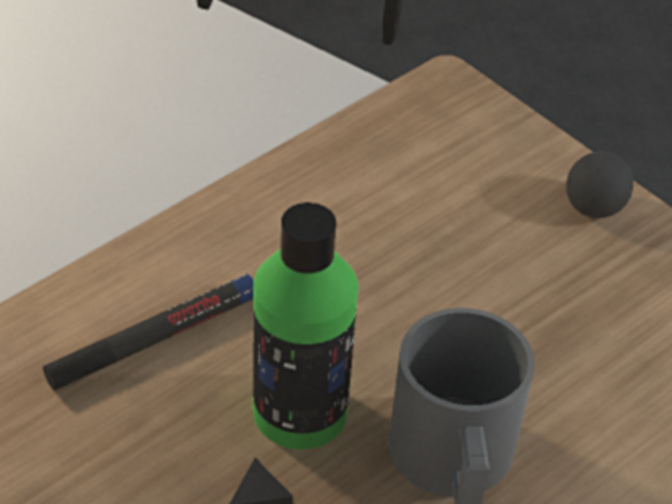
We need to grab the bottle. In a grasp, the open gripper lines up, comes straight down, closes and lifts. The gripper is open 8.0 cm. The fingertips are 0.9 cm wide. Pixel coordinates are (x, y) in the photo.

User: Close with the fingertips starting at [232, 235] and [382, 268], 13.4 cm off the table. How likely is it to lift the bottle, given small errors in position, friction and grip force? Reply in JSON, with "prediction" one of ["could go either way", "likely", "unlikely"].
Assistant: {"prediction": "likely"}
